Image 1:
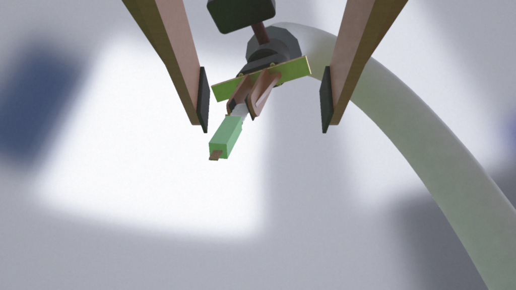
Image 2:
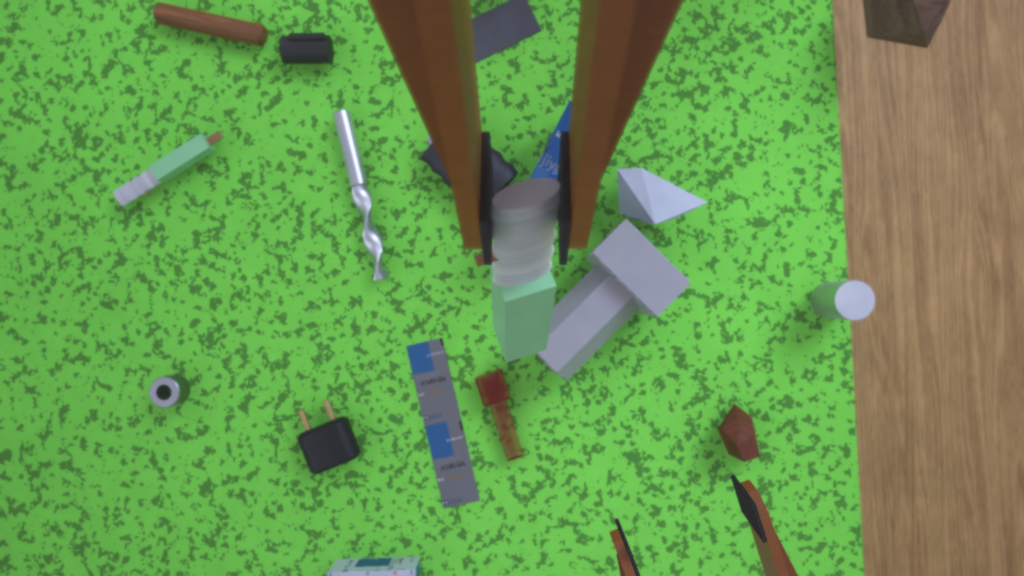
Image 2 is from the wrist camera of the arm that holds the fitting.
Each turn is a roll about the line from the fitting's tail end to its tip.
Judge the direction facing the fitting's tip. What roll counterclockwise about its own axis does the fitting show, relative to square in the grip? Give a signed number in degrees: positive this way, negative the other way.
-19
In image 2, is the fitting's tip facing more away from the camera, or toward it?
away
